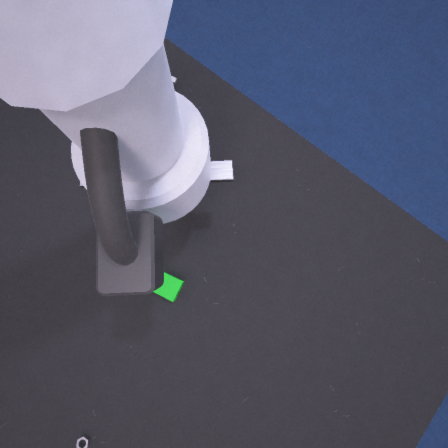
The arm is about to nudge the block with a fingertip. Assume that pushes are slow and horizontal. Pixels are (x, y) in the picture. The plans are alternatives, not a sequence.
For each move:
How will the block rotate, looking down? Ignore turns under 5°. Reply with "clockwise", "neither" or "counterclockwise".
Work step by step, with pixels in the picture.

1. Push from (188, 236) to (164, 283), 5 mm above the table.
Center of mass: (168, 286)
Looking along the push, its line passes 6 mm right of the center of mass.
Pushing on the right turns it counterclockwise.
Answer: counterclockwise

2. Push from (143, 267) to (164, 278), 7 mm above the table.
Center of mass: (168, 286)
Looking along the push, its line passes 5 mm left of the center of mass.
Pushing on the left turns it clockwise.
Answer: clockwise
